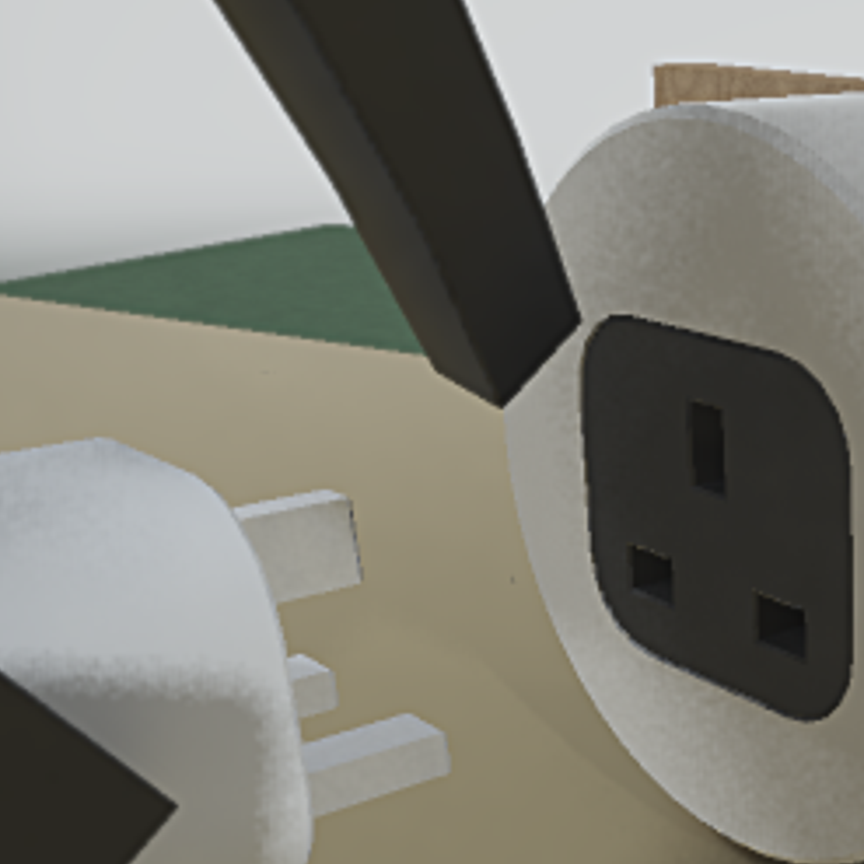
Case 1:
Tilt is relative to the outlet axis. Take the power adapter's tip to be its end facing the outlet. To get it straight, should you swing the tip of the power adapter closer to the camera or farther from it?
farther
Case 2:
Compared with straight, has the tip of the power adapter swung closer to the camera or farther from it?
closer
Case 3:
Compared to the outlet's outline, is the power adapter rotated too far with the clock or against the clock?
against
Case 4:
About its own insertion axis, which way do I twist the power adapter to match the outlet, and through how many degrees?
Clockwise, through 3 degrees.
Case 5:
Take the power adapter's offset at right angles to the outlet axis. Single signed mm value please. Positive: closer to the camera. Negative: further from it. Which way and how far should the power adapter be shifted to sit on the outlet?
1.5
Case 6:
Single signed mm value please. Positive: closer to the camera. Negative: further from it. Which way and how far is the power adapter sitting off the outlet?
-1.5
